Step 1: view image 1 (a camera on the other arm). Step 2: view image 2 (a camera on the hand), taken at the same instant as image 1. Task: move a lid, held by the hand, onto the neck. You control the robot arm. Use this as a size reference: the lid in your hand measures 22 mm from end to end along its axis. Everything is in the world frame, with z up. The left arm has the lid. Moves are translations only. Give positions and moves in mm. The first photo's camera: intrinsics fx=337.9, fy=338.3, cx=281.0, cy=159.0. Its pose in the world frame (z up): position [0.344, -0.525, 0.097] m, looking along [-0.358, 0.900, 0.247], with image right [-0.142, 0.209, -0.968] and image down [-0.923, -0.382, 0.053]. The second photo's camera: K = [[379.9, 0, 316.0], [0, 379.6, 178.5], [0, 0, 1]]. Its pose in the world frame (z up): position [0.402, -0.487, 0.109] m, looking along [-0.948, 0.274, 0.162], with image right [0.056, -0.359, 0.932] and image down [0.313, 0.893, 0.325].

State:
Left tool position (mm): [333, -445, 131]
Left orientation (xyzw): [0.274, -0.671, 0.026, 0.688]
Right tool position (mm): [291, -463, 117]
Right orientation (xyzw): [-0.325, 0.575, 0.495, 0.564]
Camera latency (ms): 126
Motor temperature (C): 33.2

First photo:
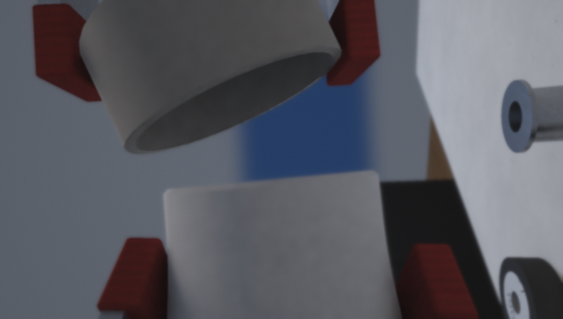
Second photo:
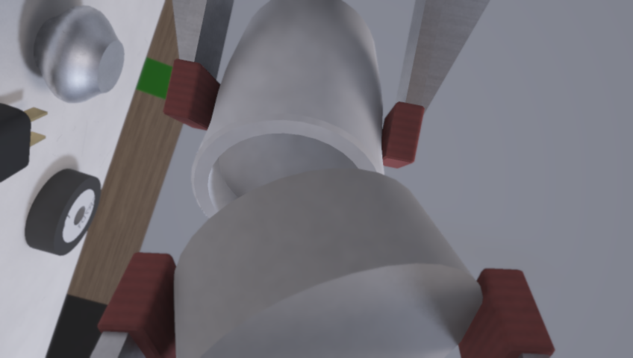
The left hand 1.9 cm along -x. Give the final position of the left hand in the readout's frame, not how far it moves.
[314, -445, 131]
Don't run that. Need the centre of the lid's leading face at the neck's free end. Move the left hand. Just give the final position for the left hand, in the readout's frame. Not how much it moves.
[316, -453, 123]
